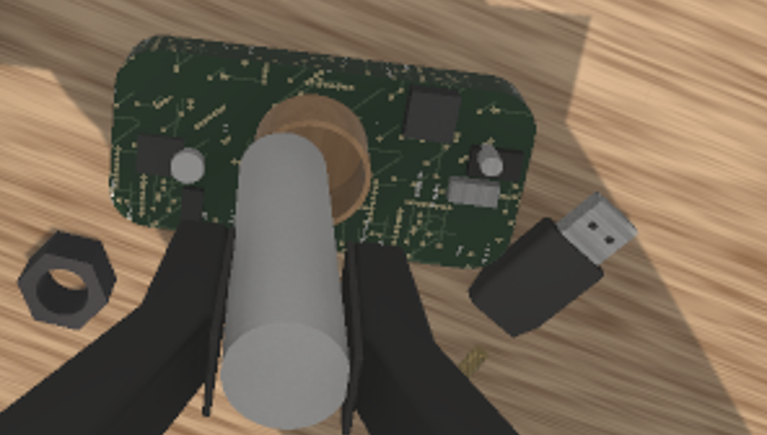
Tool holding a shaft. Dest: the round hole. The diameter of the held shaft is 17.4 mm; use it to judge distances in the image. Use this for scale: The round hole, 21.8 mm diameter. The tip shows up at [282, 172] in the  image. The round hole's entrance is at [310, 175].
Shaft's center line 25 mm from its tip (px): [283, 240]
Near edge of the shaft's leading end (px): [284, 132]
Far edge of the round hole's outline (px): [308, 223]
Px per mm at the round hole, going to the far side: 4.5
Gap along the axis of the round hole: 0.5 mm
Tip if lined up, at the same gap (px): [310, 177]
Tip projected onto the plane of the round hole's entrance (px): [283, 171]
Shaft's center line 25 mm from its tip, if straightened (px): [277, 240]

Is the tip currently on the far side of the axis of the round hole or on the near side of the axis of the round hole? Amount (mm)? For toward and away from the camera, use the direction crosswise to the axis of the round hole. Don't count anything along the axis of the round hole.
Near side, 0.7 mm

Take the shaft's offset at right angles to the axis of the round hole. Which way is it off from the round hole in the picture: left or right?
Left

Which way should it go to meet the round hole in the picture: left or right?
Right

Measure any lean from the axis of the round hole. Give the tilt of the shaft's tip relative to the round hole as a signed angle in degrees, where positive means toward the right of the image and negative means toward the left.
-2°
